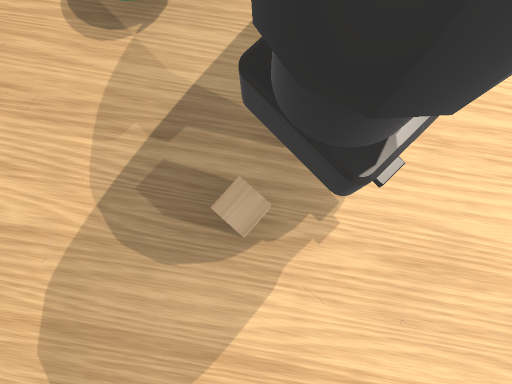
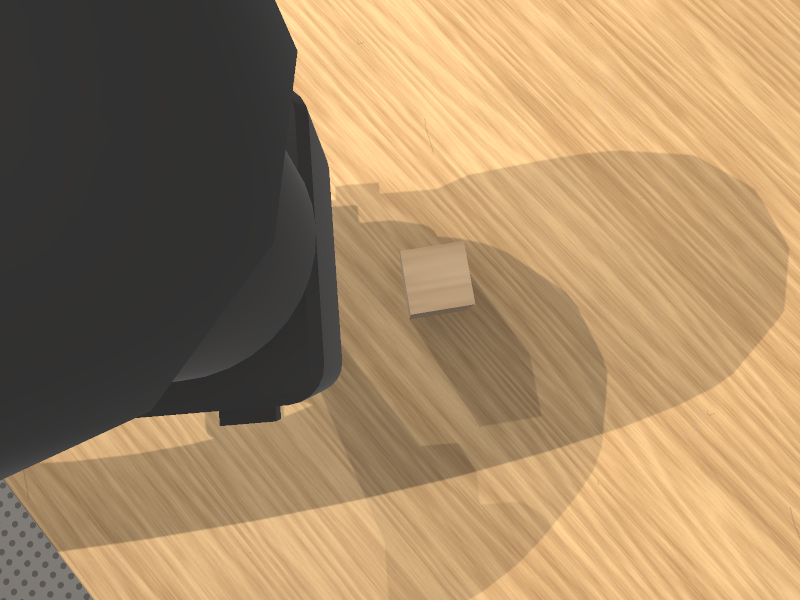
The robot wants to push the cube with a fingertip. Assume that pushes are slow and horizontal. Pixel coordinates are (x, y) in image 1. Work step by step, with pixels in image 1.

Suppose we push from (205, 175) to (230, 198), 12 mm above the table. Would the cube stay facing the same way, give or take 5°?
Center of mass: (241, 208)
The line of the push goes through the center of mass.
That leaves almost no lever to turn it.
Answer: Yes
